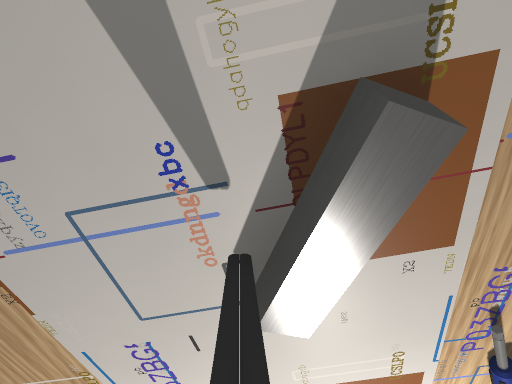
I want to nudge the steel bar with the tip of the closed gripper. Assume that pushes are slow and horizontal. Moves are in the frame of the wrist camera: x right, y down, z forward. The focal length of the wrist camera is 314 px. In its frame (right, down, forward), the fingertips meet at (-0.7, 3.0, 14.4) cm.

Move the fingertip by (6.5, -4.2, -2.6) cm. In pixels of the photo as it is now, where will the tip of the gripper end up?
(409, 160)

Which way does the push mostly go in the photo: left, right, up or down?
right

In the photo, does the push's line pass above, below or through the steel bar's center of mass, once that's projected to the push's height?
Above it

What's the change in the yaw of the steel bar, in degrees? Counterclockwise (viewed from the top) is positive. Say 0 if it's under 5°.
-19

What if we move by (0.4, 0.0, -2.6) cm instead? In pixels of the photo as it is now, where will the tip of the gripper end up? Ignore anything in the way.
(247, 271)

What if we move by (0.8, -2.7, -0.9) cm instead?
(257, 199)

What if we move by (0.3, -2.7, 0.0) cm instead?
(247, 197)
